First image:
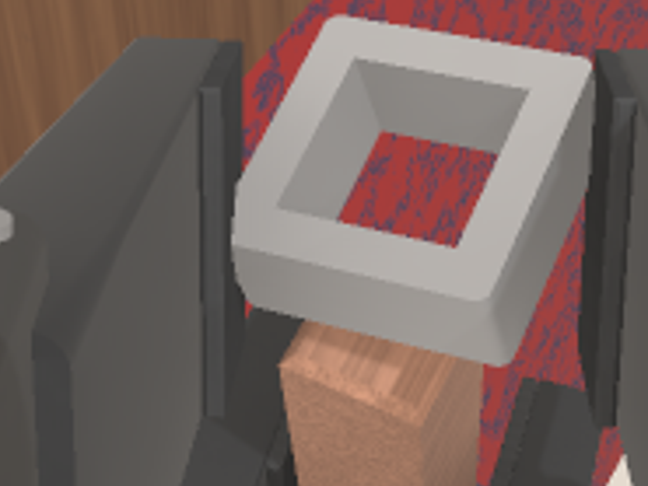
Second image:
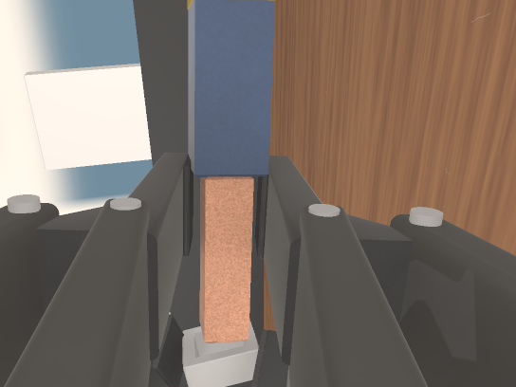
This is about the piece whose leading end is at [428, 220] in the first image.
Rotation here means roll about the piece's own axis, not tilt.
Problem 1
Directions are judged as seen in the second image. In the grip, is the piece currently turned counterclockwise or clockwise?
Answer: counterclockwise
